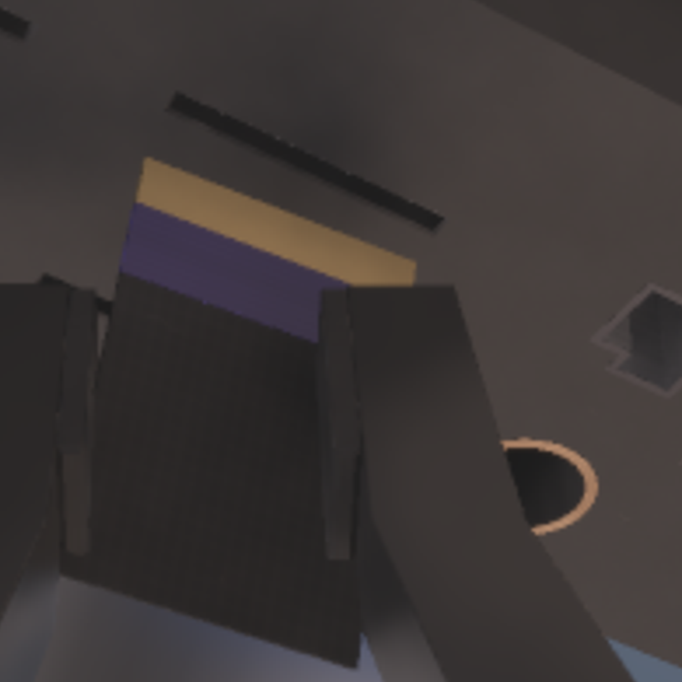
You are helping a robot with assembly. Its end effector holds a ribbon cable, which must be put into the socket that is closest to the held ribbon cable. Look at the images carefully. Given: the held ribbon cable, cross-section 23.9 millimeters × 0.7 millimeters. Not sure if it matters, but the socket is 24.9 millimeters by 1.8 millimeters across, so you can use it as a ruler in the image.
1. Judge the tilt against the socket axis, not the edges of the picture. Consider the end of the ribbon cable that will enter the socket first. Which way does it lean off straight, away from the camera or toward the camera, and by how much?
Toward the camera, 16.5°
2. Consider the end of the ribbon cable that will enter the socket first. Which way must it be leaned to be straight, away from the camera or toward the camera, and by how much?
Away from the camera, 16.5°
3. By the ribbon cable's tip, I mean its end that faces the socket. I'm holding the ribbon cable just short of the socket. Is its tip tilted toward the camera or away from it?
Toward the camera.
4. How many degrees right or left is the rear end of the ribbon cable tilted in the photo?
6.1° left.
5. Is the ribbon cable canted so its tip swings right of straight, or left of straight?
Right
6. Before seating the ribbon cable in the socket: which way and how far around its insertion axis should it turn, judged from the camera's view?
clockwise 2.4°
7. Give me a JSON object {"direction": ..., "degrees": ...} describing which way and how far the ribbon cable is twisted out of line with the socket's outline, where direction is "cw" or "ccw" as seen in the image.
{"direction": "ccw", "degrees": 2.4}
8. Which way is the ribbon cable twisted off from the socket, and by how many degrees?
Counterclockwise, 2.4°
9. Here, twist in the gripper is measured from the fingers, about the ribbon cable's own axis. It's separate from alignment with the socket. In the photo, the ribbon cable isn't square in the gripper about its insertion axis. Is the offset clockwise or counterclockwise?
Clockwise
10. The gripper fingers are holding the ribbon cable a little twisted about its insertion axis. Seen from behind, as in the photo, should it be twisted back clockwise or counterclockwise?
Counterclockwise
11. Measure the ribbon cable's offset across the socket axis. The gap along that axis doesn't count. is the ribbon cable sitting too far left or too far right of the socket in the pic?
too far left
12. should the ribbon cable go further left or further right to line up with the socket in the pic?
further right
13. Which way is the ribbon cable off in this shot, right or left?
It's off to the left.
